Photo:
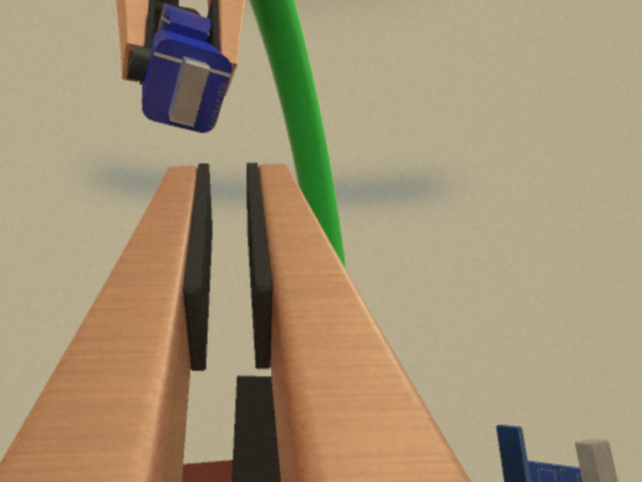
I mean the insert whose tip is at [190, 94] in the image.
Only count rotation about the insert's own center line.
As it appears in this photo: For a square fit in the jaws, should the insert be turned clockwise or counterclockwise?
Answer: counterclockwise
